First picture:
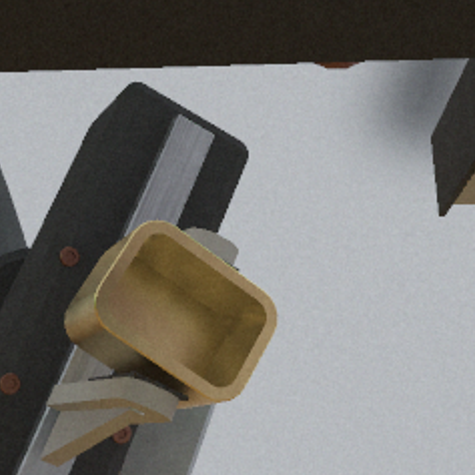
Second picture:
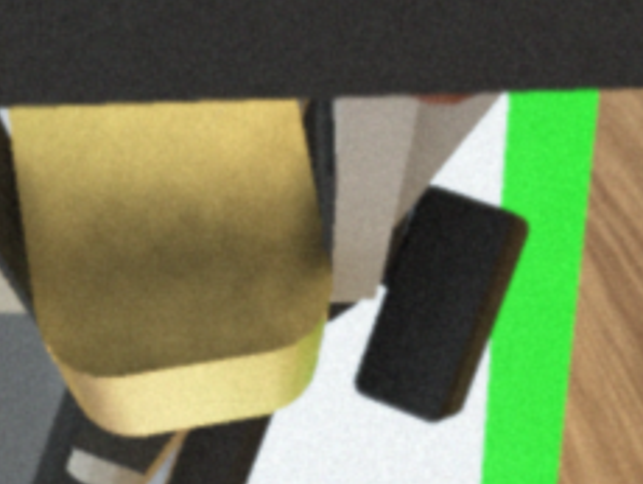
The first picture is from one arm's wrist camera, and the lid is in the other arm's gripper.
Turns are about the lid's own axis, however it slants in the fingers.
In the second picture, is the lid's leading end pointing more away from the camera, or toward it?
Away
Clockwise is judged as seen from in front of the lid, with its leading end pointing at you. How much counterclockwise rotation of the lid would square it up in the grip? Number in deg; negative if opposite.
9
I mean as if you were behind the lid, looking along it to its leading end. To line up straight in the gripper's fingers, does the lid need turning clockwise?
Yes
